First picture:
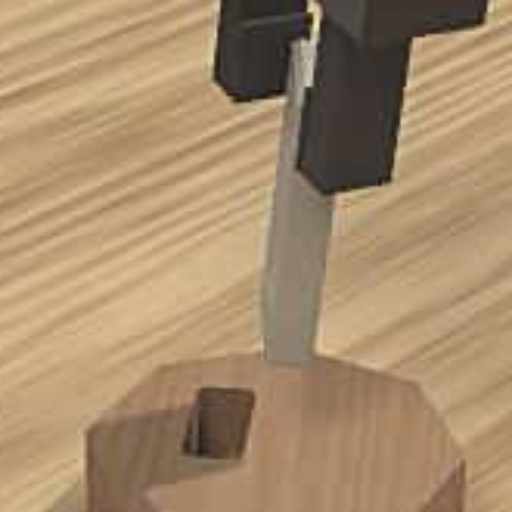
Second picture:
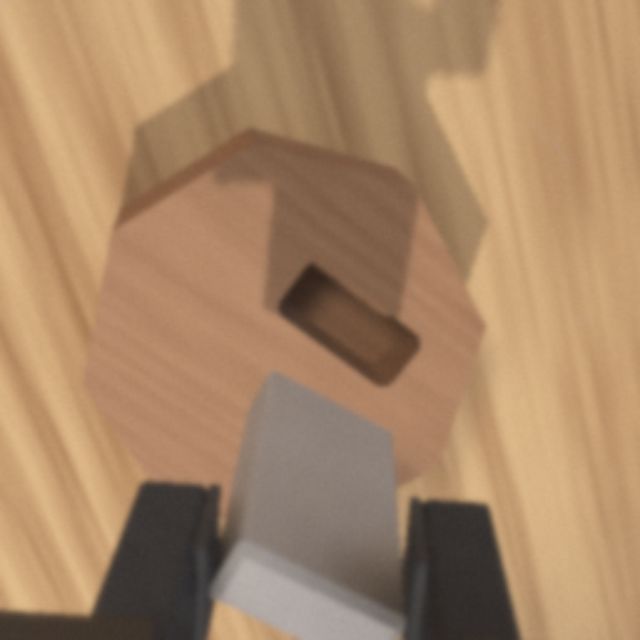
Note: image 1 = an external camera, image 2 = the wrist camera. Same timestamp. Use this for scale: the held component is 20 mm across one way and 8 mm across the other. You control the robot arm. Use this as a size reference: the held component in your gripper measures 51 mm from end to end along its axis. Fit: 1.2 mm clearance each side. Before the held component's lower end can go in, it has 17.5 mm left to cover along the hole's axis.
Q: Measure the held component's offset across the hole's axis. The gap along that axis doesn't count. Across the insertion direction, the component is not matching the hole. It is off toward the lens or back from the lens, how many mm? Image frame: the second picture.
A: Back from the lens, 6.5 mm.
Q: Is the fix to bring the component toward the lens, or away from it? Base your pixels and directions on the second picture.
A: Toward the lens, 6.5 mm.
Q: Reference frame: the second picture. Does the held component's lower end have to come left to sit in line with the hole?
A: no
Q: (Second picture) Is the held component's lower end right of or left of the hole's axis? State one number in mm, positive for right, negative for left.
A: -8.7
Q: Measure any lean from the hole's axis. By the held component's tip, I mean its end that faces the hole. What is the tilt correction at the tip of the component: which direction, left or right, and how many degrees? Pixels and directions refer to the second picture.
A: Left, 7°
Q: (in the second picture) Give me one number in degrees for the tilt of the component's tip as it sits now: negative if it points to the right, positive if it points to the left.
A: -7°
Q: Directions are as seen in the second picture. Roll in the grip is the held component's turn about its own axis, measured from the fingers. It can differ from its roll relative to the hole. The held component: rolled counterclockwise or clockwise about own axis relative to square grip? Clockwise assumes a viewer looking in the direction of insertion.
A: clockwise
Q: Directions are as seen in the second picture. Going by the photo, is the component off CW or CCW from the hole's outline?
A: It's off 9° CCW.
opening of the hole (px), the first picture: [219, 422]
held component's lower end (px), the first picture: [285, 335]
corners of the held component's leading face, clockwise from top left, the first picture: [265, 303], [300, 305], [305, 368], [269, 365]
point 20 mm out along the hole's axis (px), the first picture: [220, 318]
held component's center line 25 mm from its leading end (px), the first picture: [302, 207]
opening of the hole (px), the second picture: [350, 326]
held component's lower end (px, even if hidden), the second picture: [320, 420]
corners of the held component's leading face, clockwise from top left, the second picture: [275, 375], [384, 432], [364, 464], [256, 408]
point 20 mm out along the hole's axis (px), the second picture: [367, 366]
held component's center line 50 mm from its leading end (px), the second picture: [308, 608]
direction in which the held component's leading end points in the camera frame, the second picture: [0.02, -0.49, 0.87]
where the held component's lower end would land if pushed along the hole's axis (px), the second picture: [310, 381]
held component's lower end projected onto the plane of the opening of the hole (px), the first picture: [283, 425]
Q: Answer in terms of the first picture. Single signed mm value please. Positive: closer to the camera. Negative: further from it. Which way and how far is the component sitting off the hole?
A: 0.7
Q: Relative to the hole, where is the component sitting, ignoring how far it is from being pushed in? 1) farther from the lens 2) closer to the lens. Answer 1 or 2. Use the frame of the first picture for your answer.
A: 2
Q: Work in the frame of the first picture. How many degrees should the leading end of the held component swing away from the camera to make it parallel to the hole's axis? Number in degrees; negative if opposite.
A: -5
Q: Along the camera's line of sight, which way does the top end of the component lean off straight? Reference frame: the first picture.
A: Toward the camera
